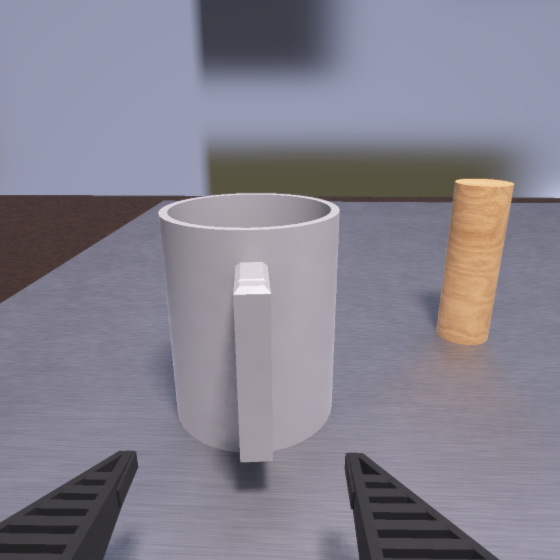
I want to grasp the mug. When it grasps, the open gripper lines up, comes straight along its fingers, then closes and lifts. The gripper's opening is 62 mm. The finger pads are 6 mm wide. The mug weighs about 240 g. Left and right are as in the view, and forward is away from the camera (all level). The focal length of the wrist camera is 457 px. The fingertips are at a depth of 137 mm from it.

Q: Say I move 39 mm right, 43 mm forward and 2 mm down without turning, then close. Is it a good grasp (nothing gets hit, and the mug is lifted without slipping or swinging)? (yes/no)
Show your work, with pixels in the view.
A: Open fingertips: (271, 384) and (431, 385)
Their height above the table: 41 mm
Way in: a finger hits the mug at (254, 405).
Answer: no
